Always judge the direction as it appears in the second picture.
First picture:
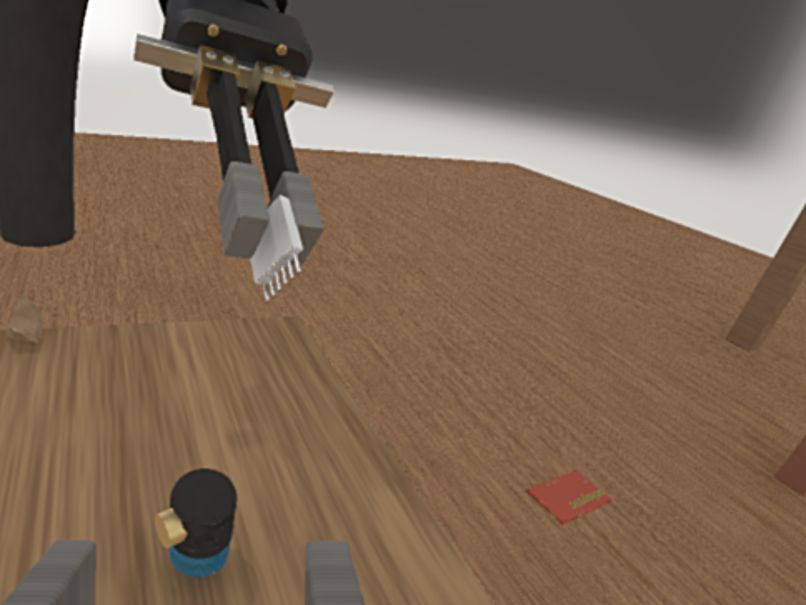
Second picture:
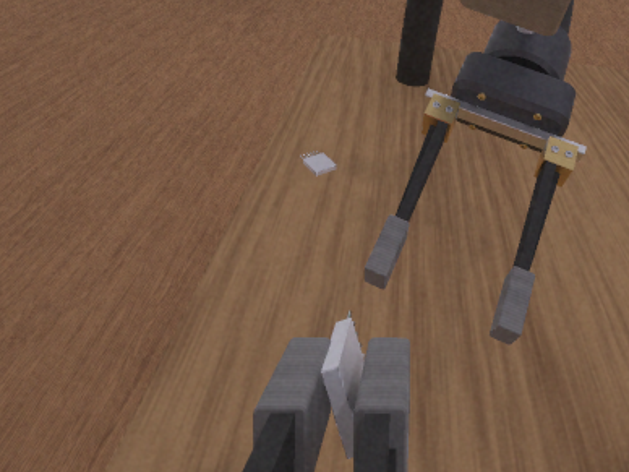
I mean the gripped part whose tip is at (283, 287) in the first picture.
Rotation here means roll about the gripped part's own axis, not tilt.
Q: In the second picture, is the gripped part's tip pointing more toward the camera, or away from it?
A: Away

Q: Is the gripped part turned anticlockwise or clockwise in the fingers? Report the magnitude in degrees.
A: Anticlockwise, 17°
